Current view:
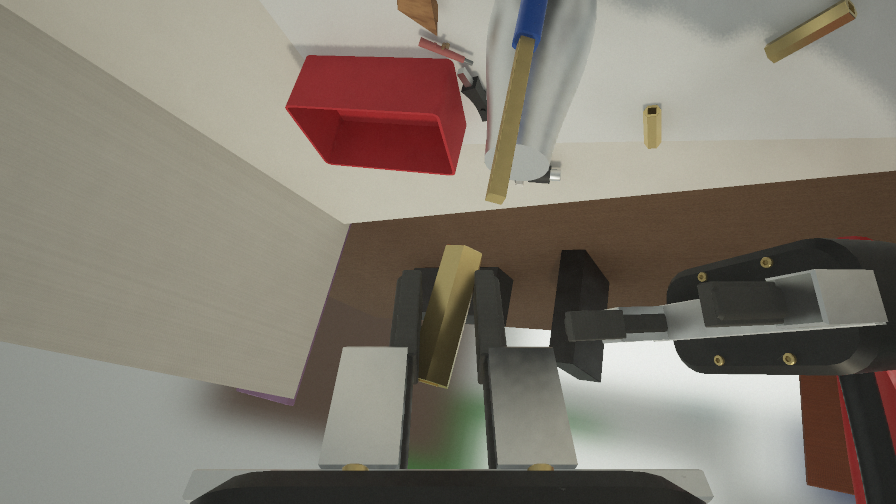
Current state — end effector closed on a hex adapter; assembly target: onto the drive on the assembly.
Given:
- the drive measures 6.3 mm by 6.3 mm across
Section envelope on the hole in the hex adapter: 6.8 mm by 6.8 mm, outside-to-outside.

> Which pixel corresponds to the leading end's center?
(464, 252)
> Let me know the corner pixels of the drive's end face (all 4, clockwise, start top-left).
(488, 192), (506, 197), (501, 205), (484, 200)
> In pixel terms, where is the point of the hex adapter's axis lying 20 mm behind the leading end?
(448, 308)
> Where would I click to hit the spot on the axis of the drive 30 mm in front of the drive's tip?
(479, 277)
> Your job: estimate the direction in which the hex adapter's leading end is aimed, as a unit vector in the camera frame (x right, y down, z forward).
[0.27, -0.90, 0.35]
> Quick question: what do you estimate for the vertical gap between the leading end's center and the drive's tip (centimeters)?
2.26
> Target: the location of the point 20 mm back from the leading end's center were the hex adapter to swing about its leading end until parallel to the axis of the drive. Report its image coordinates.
(452, 309)
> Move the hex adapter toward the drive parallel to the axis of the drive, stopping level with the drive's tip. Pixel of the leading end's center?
(476, 194)
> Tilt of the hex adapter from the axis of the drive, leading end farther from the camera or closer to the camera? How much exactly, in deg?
1° farther
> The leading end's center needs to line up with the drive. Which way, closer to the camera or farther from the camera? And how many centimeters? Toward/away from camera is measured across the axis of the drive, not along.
0.06 cm farther
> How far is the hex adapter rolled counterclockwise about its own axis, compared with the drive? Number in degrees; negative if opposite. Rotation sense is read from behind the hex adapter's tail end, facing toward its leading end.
11
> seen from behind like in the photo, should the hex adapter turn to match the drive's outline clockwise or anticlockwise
clockwise
